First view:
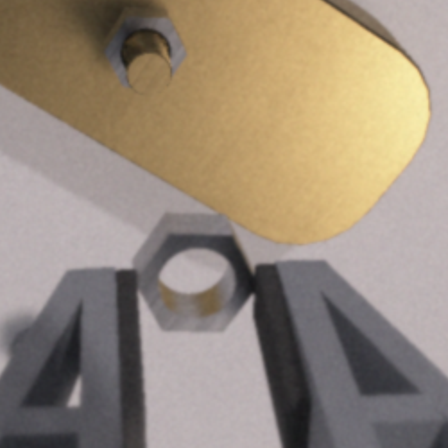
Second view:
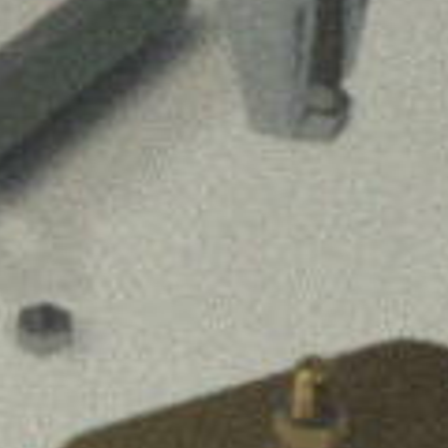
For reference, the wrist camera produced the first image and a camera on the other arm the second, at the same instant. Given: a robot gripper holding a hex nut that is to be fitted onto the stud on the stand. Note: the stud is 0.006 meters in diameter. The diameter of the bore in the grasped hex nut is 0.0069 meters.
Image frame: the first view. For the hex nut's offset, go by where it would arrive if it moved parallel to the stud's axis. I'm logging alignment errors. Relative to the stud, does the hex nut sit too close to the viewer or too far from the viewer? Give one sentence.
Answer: It sits too far from the viewer.
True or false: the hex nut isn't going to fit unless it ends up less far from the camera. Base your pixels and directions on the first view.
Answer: True
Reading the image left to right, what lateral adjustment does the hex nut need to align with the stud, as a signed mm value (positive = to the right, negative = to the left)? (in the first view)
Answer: -1.0 mm
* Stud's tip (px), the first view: x=149, y=74
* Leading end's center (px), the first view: x=191, y=260
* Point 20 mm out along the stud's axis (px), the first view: x=159, y=133
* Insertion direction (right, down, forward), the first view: [-0.01, -0.50, 0.87]
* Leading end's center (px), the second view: x=309, y=125
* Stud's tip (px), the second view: x=314, y=365
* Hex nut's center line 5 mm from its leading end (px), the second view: x=314, y=96
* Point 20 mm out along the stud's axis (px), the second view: x=323, y=261
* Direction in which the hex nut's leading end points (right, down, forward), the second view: [-0.02, 0.83, 0.56]
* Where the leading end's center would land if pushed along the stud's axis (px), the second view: x=292, y=364
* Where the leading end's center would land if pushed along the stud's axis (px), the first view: x=161, y=97
